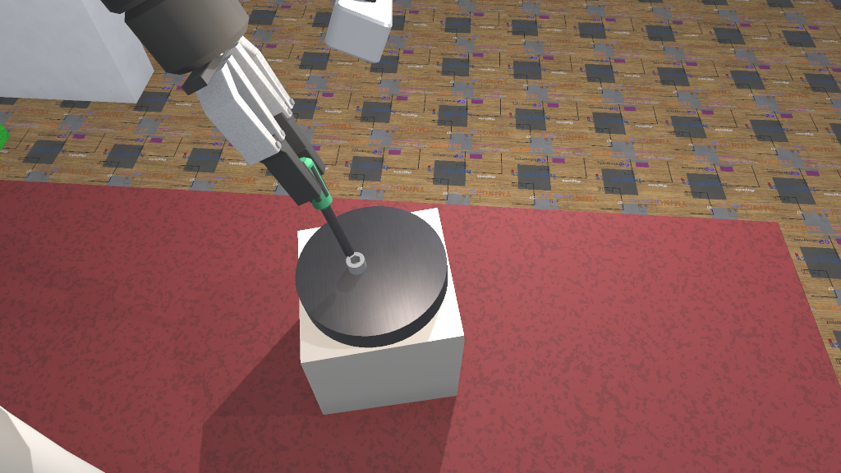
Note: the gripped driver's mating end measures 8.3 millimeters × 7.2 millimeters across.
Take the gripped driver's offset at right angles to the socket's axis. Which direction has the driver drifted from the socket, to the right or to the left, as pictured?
It has drifted to the left.
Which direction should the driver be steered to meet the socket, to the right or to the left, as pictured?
It should be steered to the right.
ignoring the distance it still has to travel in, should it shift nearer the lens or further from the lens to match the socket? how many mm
nearer the lens, 2 mm
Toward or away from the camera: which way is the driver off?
Away from the camera
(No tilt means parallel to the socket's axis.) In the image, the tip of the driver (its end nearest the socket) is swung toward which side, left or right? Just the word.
right
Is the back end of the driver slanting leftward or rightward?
It slants leftward.
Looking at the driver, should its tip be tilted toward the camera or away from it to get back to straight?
away
